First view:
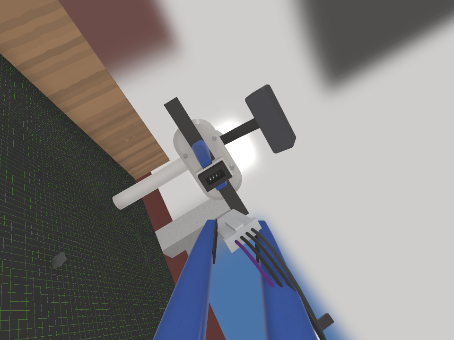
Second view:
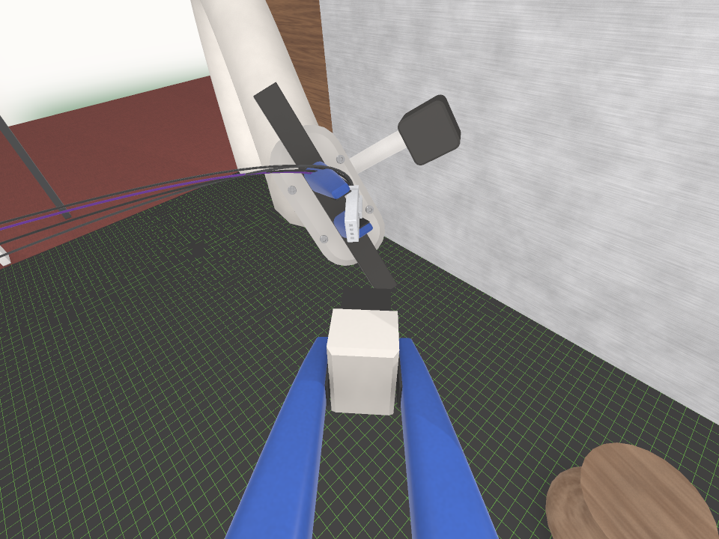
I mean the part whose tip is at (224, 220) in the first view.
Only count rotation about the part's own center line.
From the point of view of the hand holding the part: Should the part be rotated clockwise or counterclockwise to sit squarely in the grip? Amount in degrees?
29.8 degrees clockwise
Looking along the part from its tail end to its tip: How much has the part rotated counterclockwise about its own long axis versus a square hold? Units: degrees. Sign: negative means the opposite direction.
29.8
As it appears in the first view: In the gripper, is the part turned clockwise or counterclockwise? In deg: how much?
29.8 degrees counterclockwise
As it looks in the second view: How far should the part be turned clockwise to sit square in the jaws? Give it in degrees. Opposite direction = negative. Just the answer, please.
-29.8
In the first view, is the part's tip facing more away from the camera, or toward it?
away
